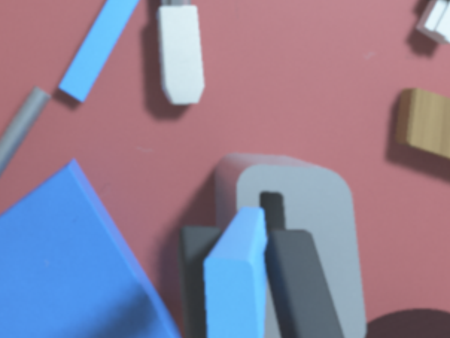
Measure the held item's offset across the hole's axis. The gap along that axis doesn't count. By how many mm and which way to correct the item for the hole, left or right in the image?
12 mm right

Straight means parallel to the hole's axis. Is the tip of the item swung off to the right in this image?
Yes.

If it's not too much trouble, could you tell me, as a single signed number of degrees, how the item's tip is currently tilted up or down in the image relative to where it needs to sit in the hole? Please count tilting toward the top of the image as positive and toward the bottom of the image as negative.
-6°
